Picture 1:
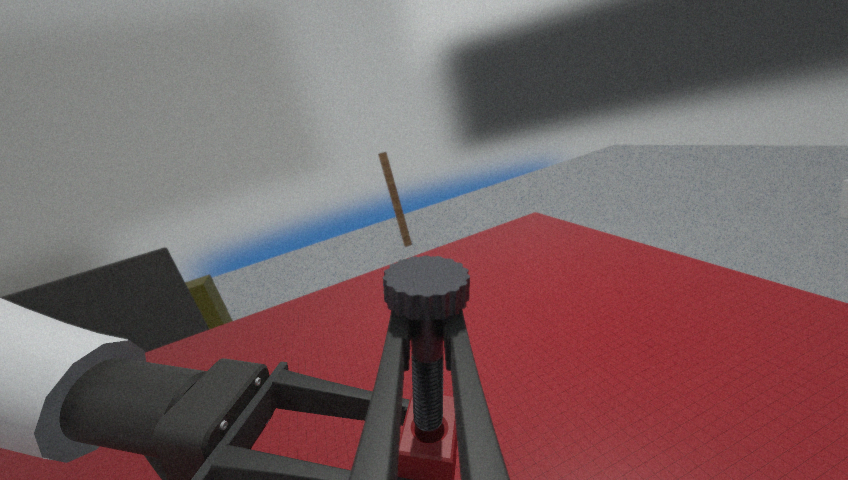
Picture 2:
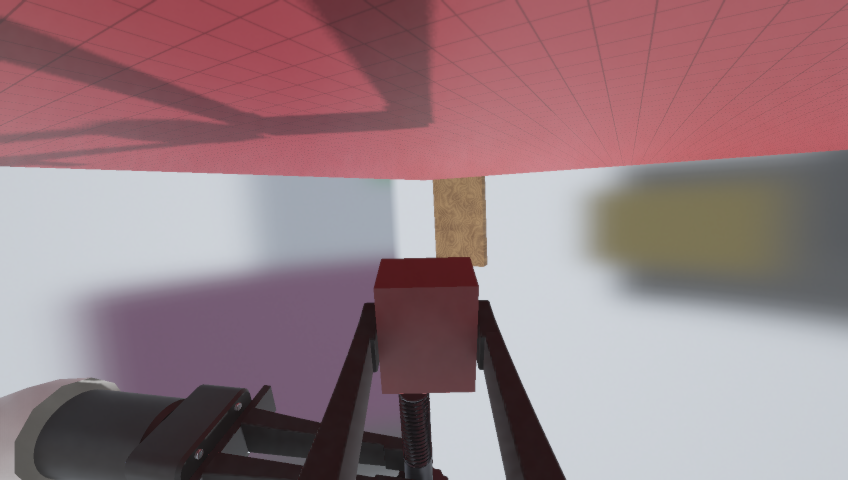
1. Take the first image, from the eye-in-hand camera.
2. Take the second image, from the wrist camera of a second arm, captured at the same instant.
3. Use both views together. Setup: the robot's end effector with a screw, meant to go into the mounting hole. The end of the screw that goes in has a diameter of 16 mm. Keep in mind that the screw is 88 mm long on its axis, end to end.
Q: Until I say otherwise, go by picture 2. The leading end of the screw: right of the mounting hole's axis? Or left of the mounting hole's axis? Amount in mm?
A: left, 4 mm
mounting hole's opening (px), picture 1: [429, 426]
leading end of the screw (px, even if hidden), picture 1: [428, 419]
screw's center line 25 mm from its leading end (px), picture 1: [427, 383]
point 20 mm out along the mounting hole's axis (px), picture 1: [429, 400]
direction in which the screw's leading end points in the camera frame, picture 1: [0.01, 0.92, 0.38]
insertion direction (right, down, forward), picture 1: [0.00, 0.92, 0.40]
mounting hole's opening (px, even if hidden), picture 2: [421, 372]
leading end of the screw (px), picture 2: [413, 389]
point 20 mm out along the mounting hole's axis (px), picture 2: [422, 403]
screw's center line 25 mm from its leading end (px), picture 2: [415, 427]
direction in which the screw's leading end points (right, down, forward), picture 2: [-0.04, -0.94, -0.35]
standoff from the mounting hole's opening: 10 mm
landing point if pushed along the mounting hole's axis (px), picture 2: [413, 372]
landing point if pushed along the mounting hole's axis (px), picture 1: [428, 433]
